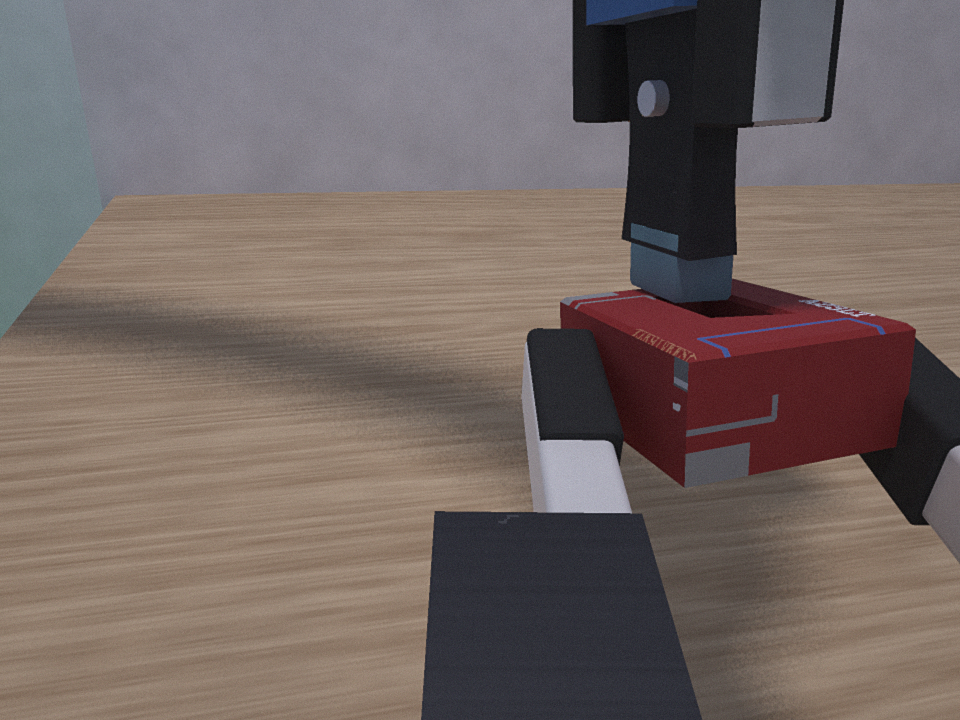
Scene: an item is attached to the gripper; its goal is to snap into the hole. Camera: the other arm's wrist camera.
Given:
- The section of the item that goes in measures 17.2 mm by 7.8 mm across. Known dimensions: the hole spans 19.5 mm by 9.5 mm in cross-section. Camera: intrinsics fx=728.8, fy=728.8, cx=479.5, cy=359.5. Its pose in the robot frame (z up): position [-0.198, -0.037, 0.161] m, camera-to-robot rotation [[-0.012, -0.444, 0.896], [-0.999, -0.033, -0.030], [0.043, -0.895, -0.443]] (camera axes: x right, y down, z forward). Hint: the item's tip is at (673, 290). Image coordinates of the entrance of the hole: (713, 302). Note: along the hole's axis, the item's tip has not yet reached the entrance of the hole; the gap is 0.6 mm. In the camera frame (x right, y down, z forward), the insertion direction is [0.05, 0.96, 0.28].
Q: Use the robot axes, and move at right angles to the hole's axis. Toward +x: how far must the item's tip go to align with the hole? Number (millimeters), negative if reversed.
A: -7
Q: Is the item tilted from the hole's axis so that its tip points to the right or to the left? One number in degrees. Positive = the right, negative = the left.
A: -1
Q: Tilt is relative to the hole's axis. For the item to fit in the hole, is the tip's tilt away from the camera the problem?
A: Yes
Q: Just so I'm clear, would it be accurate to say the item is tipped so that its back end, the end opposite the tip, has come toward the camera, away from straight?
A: Yes
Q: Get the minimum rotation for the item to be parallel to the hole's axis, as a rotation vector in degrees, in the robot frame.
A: [0, 4, 0]
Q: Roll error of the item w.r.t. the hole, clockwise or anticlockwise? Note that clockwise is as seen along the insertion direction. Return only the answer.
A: Anticlockwise
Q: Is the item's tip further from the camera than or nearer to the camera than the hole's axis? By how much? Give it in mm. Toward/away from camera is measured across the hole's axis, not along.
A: 6 mm further
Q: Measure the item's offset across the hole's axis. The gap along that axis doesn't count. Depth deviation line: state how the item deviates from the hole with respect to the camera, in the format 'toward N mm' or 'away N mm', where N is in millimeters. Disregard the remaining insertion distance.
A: away 6 mm
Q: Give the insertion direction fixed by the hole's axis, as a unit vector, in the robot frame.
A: [-0.17, -0.09, -0.98]
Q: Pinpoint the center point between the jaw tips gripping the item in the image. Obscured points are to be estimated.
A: (682, 121)
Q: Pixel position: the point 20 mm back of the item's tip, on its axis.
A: (679, 155)
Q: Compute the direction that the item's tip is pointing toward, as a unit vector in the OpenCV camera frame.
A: [0.05, 0.94, 0.34]
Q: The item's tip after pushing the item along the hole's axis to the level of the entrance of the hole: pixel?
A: (673, 293)
